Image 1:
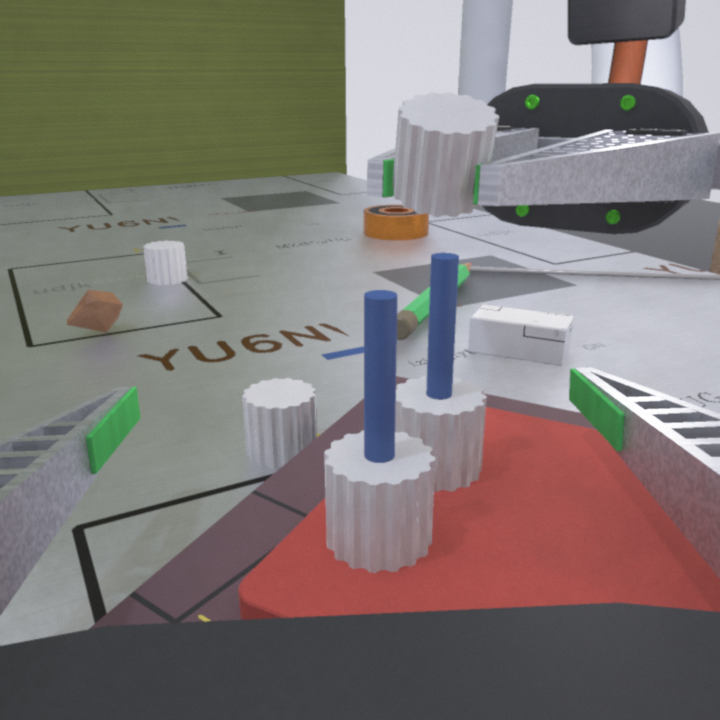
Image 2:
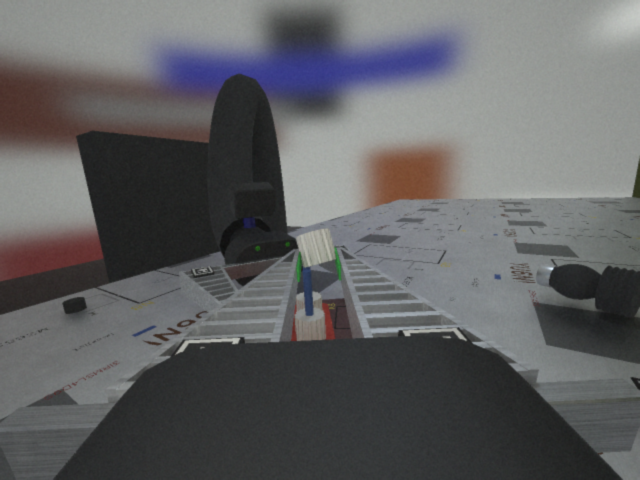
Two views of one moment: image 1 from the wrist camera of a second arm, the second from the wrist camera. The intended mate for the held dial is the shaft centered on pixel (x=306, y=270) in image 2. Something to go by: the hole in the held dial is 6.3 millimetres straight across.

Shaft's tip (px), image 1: (445, 256)
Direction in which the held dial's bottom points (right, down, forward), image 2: [0.26, 0.96, -0.07]
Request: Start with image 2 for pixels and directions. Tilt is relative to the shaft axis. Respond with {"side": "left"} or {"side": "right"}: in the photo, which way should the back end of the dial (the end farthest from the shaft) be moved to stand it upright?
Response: {"side": "right"}
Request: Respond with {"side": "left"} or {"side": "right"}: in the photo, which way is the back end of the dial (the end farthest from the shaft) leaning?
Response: {"side": "left"}
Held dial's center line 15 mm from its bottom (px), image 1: (445, 132)
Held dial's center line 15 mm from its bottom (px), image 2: (314, 240)
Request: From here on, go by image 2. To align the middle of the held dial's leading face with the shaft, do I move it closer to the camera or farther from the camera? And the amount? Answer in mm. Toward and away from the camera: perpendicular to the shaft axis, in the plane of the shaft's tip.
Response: Farther, 17.4 mm
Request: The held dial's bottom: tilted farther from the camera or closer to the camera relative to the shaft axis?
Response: Closer
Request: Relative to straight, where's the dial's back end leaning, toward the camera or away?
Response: It's leaning away from the camera.
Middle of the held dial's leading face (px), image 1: (438, 193)
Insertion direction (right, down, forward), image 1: [0.00, 0.93, 0.38]
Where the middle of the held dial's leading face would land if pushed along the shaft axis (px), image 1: (436, 236)
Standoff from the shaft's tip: 10.2 mm
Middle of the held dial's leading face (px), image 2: (320, 263)
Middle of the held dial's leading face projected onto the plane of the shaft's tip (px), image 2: (321, 278)
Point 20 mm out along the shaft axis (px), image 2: (305, 242)
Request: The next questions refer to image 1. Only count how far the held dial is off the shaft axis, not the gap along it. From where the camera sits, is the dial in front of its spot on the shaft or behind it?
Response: behind
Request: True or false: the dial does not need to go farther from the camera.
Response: True
